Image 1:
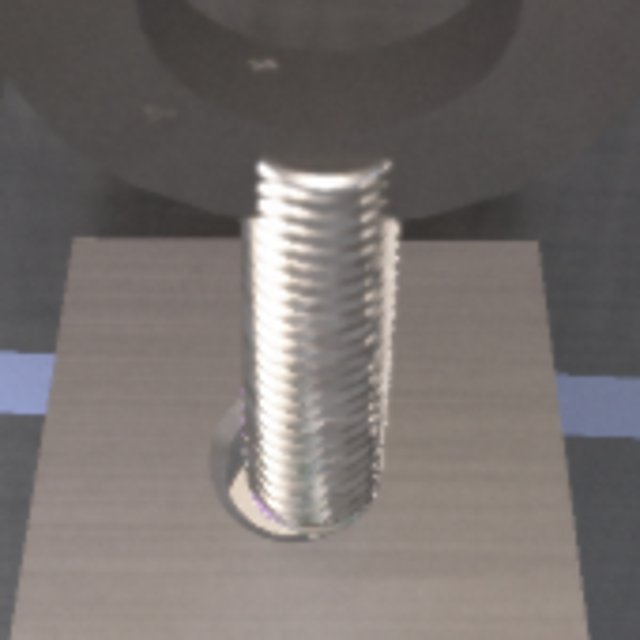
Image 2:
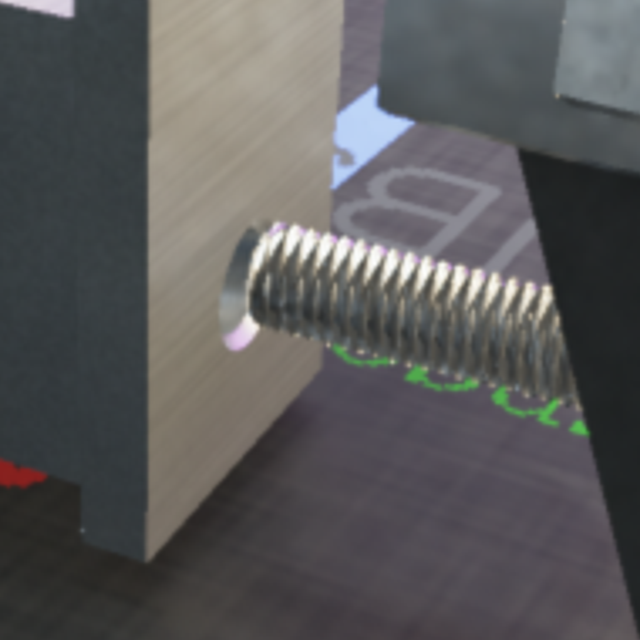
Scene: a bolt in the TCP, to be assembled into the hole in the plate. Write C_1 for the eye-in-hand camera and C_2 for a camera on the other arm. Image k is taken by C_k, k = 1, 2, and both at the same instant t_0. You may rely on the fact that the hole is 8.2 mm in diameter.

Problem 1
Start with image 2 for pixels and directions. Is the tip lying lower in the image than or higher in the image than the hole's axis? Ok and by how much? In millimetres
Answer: higher, 1 mm

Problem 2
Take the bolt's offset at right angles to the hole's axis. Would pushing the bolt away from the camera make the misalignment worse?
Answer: No

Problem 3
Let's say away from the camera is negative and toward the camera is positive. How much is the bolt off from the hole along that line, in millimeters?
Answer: +2 mm

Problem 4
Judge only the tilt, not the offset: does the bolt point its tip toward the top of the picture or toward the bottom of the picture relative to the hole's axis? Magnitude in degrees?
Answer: down, 1 deg
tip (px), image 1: (313, 470)
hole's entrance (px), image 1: (294, 457)
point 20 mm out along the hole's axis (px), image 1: (294, 239)
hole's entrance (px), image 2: (249, 284)
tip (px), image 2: (267, 274)
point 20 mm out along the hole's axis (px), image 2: (502, 351)
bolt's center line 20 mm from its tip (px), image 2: (525, 338)
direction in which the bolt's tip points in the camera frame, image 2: [-0.90, -0.26, 0.34]
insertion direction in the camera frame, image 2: [-0.91, -0.27, 0.31]
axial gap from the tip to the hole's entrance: 2 mm
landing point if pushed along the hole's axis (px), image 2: (244, 268)
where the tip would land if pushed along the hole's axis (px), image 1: (312, 488)

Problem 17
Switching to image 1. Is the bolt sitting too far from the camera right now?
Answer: No
